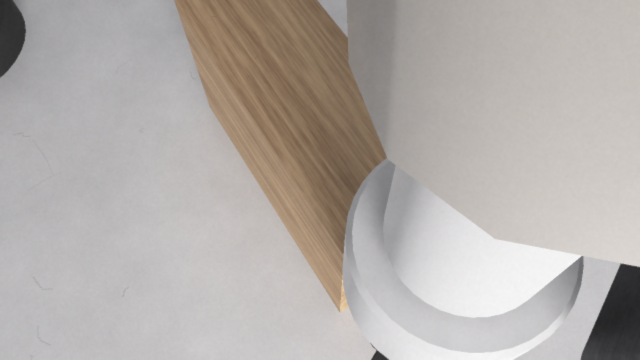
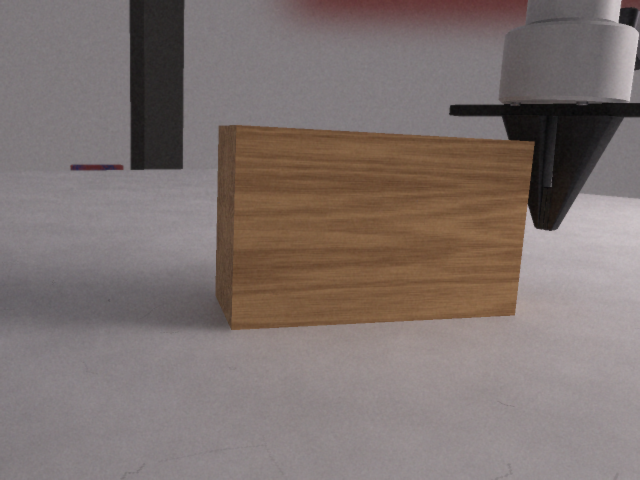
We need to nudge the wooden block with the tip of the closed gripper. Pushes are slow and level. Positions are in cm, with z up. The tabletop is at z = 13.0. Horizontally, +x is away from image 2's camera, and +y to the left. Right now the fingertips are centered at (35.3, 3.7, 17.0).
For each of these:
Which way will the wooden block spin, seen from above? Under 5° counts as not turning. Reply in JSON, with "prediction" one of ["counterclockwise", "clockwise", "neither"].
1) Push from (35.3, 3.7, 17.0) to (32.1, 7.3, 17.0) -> {"prediction": "clockwise"}
